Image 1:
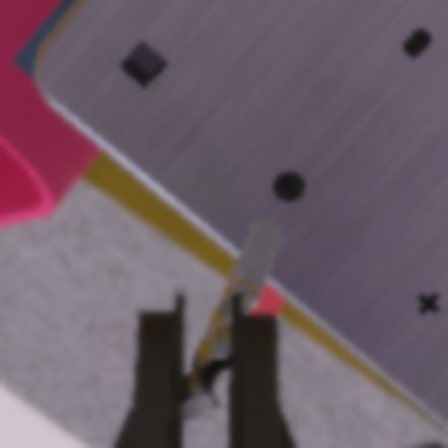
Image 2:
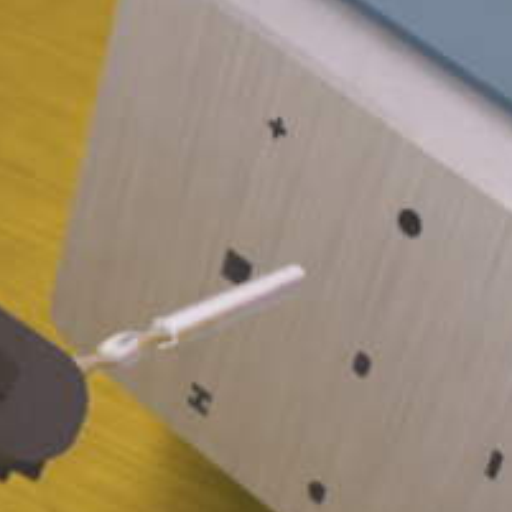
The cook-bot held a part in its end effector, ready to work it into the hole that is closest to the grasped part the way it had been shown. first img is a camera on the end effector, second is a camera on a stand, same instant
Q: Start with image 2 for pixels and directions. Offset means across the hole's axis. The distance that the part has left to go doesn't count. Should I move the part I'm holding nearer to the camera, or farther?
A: I should move it farther.
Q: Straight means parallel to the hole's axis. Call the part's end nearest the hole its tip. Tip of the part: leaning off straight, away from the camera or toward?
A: Away
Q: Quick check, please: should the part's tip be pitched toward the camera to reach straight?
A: Yes
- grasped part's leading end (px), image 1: (267, 233)
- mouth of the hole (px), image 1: (289, 186)
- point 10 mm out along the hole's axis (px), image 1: (293, 205)
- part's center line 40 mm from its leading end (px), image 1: (211, 367)
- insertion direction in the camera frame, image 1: [0.02, -0.25, 0.97]
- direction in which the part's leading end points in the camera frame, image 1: [0.15, -0.27, 0.95]
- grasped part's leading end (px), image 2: (295, 277)
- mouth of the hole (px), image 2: (409, 223)
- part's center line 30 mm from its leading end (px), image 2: (102, 360)
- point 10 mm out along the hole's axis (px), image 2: (354, 246)
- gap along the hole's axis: 23.2 mm
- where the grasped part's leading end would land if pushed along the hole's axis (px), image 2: (430, 220)
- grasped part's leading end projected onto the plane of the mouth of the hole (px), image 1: (260, 185)
